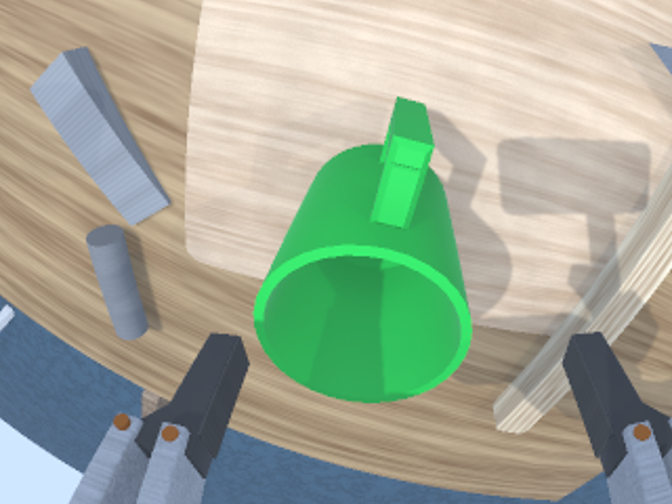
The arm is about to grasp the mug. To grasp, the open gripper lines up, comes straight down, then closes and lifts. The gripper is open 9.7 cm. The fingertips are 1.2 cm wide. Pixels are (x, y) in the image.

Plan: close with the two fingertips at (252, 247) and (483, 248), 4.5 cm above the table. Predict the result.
It's held firmly, and lifts cleanly.
